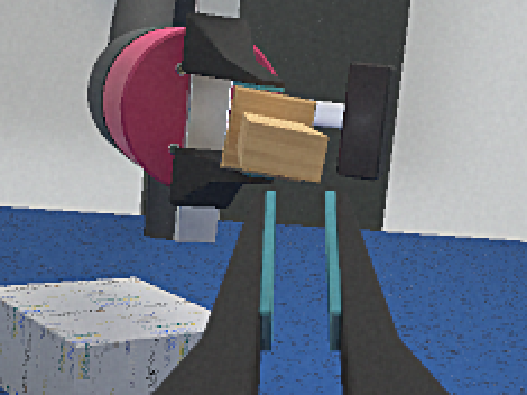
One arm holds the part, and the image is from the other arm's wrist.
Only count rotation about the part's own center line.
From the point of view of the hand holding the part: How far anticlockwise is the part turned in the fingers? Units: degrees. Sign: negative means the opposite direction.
+5
